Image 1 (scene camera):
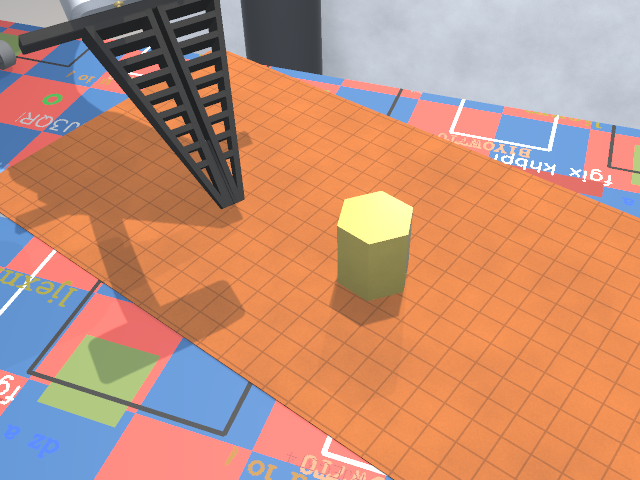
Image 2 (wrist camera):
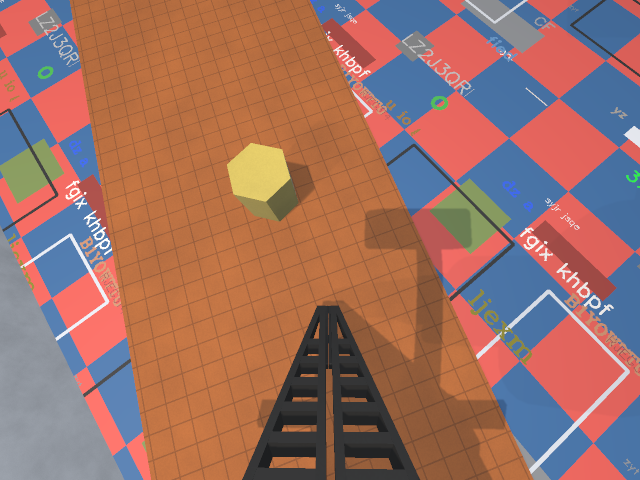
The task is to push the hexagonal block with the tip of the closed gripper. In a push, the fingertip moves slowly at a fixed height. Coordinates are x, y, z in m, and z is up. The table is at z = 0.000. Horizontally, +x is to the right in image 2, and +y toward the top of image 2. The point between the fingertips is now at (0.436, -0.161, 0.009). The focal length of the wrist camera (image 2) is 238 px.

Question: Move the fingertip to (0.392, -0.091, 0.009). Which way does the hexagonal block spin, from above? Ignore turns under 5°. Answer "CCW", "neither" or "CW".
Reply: CW

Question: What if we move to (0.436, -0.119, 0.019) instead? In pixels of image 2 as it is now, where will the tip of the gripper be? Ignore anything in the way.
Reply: (327, 238)

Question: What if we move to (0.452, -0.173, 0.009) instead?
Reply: (354, 329)
